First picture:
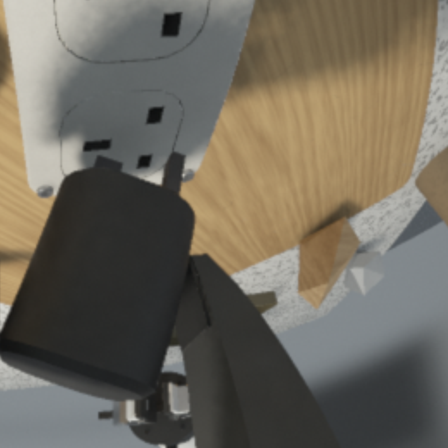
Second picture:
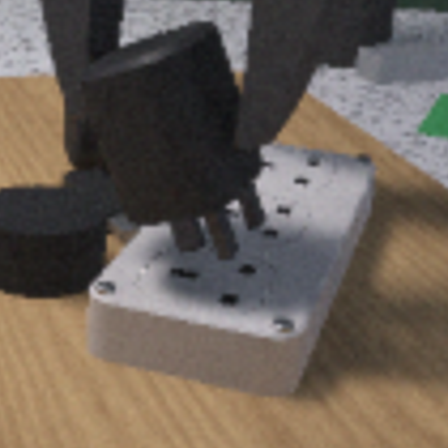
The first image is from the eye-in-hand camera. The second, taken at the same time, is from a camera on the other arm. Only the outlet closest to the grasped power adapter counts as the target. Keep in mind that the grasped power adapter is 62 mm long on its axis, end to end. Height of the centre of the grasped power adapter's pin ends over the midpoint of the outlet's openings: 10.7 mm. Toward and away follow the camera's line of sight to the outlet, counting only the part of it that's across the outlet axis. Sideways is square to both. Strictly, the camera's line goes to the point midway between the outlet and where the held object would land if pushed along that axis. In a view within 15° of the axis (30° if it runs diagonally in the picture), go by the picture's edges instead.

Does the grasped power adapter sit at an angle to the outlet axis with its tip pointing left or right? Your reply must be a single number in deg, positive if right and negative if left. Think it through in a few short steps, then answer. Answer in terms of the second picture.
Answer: Tip at [215, 245]
50 mm back along its center line: [159, 85]
If it were straight, that would be at [232, 80]
The difference has a component of 72.8 px left
At about 3.59 px/mm, that's 72.8 / 3.59 = 20.3 mm
Its back end leans asin(20.3 / 50) = 24° that way, so its tip points right
So: 24
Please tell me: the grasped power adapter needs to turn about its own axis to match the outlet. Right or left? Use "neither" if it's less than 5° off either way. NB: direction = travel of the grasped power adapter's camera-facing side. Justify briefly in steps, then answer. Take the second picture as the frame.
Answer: Across its tip, its midline runs from [182, 251] to [250, 239]
Matched to the outlet, that would run from [180, 253] to [252, 237]
So it's rolled about 8° left
So: Right
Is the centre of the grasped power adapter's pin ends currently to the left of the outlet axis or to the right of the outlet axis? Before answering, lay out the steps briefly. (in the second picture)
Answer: Tip at [215, 245], outlet at [207, 278]
Gap along the axis ≈ 10.7 mm
Pushed straight in, it lands at [212, 278]
Its miss has a component of 5.0 px right
Scale that way ≈ 3.38 px/mm
Offset = 5.0 / 3.38 = 1.5 mm
So: Right
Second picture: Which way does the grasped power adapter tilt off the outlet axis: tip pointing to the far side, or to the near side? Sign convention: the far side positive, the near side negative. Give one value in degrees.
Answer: -5
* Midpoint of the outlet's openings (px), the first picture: [120, 143]
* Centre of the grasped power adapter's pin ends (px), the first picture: [133, 169]
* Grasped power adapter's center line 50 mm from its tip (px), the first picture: [83, 334]
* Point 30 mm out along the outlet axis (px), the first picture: [142, 228]
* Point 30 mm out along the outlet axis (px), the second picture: [216, 183]
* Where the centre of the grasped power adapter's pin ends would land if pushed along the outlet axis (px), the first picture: [125, 141]
